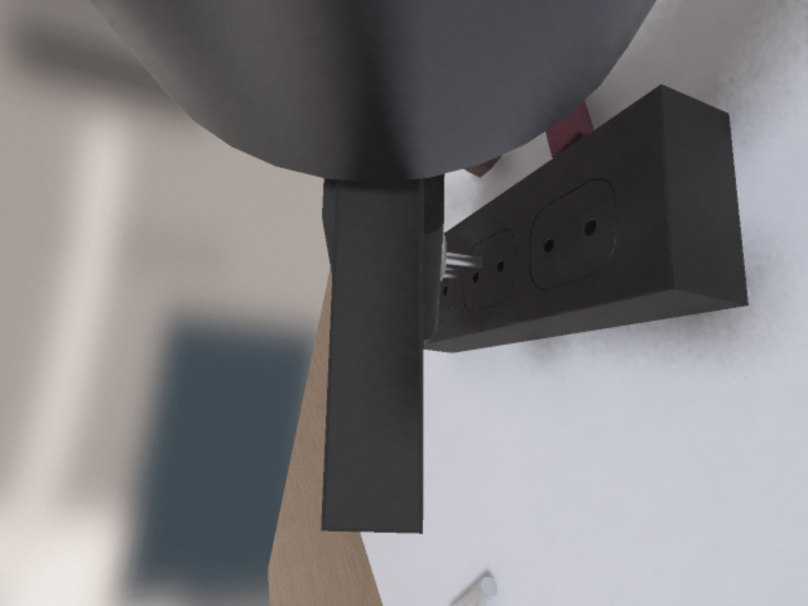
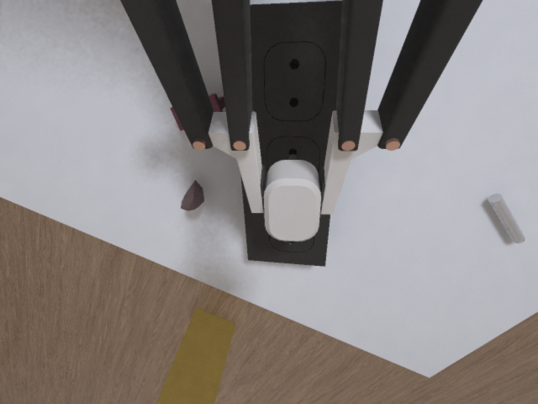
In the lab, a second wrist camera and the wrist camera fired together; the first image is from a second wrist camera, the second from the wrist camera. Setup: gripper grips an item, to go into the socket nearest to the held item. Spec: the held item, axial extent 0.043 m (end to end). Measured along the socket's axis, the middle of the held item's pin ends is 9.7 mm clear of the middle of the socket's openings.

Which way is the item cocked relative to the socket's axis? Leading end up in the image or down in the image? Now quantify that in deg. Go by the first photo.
Up, 3°

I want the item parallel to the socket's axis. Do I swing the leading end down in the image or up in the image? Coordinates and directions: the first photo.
Down

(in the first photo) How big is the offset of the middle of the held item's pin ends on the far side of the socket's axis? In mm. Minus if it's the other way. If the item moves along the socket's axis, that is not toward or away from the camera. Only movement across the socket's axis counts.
-1.5

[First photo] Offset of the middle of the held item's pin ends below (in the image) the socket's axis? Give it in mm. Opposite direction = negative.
0.2

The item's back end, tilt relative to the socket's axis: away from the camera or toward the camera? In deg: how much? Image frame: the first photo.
Toward, 1°

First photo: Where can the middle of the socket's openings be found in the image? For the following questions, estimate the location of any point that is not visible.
(487, 272)

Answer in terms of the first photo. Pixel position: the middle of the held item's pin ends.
(469, 268)

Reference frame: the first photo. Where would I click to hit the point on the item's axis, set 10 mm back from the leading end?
(447, 266)

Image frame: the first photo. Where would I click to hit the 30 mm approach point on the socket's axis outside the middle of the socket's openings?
(423, 259)

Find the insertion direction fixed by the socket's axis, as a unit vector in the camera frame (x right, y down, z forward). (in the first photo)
[0.93, 0.15, 0.34]

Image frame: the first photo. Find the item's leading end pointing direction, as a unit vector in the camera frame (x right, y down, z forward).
[0.93, 0.09, 0.36]

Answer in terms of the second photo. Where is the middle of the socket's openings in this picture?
(292, 167)

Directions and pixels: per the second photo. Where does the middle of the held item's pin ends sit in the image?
(292, 172)

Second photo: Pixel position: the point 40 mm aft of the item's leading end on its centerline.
(291, 211)

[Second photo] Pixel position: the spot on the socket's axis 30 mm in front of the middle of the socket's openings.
(288, 192)

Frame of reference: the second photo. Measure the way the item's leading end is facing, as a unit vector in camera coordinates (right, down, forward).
[0.09, -0.53, 0.84]

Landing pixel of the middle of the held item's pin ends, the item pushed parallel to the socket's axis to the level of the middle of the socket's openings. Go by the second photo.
(293, 165)

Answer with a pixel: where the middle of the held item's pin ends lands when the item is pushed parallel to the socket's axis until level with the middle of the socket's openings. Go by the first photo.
(488, 272)

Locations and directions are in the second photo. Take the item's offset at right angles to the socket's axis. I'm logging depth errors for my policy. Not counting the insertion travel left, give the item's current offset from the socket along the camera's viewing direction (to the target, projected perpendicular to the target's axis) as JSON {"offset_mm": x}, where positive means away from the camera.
{"offset_mm": -1.5}

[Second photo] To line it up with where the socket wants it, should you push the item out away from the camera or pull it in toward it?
Push out
